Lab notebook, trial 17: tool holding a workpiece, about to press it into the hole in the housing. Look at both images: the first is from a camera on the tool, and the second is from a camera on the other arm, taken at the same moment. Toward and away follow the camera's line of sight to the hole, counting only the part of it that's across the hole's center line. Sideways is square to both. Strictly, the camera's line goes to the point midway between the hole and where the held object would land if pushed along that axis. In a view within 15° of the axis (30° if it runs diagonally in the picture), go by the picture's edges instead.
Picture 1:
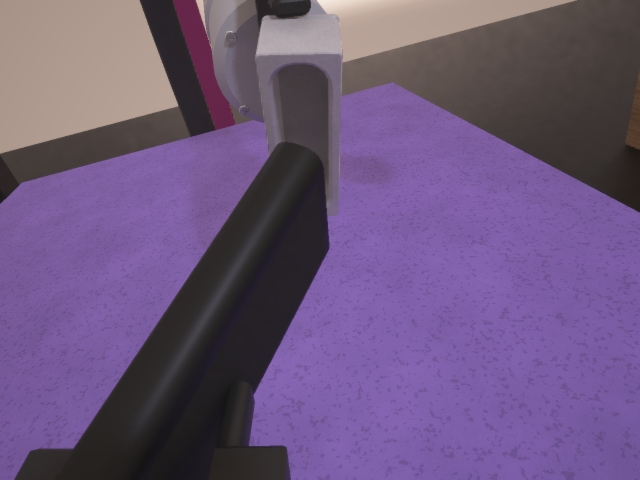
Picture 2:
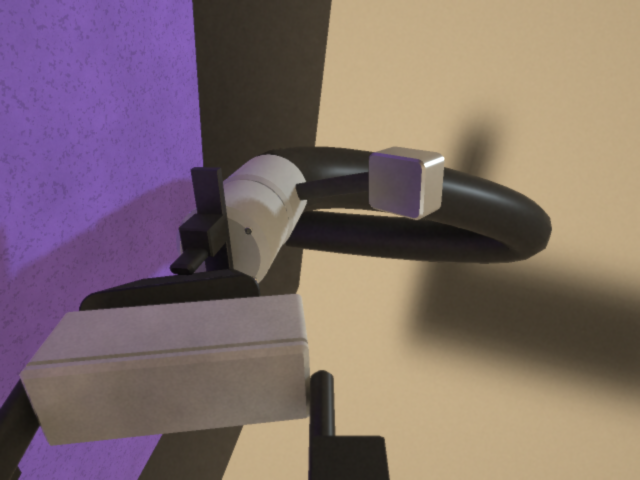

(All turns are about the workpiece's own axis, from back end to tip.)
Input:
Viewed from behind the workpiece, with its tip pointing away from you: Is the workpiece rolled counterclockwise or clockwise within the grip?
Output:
counterclockwise
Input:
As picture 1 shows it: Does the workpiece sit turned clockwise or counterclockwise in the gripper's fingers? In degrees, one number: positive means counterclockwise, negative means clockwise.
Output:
+2.4
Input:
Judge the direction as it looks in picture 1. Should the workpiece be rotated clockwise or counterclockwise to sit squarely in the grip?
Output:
clockwise
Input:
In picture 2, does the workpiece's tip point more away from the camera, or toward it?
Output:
toward
